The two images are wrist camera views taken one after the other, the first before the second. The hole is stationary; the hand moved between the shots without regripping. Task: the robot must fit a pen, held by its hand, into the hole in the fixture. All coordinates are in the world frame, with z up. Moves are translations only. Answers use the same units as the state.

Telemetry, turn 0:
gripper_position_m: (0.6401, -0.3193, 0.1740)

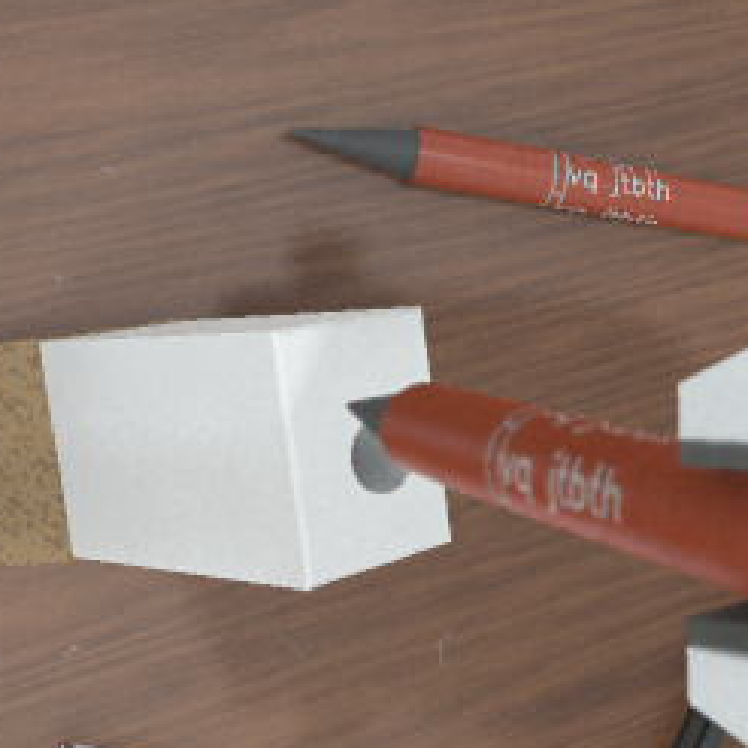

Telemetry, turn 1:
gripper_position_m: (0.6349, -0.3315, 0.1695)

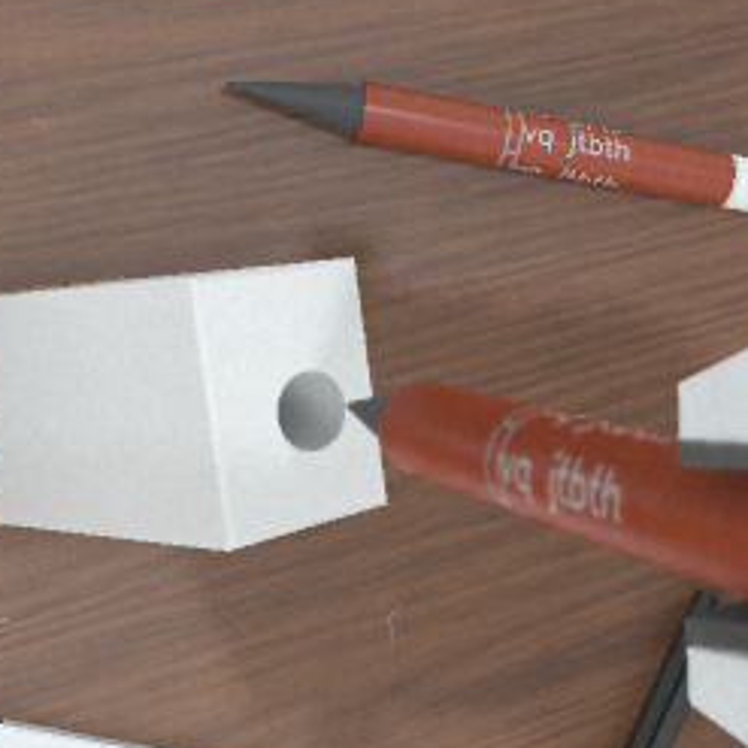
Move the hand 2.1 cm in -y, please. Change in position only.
(0.0000, -0.0210, 0.0000)
